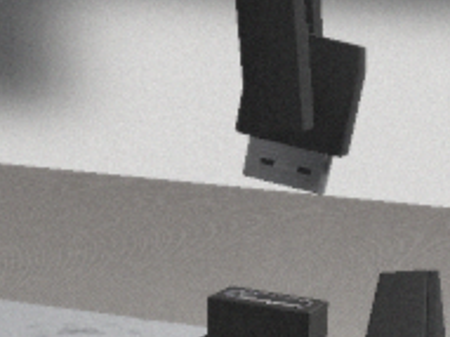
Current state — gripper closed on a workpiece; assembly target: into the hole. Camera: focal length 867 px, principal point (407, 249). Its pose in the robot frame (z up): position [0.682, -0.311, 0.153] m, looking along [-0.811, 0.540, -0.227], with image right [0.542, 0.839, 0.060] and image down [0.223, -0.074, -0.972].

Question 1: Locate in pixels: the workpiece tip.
(283, 184)

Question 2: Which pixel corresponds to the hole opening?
(268, 298)

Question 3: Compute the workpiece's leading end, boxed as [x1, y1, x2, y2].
[240, 172, 326, 195]

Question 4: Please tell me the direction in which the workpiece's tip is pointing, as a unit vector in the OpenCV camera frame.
[-0.23, 0.94, 0.24]

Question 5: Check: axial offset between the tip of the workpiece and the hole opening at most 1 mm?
no

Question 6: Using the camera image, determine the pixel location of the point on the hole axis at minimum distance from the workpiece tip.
(270, 186)

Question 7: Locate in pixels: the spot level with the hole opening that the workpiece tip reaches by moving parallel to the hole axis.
(280, 294)

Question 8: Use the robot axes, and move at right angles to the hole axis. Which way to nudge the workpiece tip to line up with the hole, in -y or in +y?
-y

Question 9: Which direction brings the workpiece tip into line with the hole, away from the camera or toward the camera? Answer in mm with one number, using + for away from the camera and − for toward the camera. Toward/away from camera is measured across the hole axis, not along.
-4

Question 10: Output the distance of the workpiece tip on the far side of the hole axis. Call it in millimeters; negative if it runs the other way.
4

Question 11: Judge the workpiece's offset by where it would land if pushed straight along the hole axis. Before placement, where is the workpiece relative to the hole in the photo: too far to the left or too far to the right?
It's too far to the right.

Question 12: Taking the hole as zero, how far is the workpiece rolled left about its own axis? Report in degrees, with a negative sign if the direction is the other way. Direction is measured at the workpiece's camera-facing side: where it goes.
-14

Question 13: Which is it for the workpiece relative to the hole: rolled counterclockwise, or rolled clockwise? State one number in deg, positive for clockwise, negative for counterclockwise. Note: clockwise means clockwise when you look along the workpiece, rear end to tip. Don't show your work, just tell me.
-14

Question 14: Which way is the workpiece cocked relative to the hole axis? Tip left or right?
left

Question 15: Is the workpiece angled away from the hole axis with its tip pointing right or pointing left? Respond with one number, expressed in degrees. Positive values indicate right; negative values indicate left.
-9

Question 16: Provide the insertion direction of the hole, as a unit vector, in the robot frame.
[0.00, 0.00, -1.00]

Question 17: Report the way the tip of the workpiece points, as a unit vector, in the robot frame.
[-0.11, -0.13, -0.99]
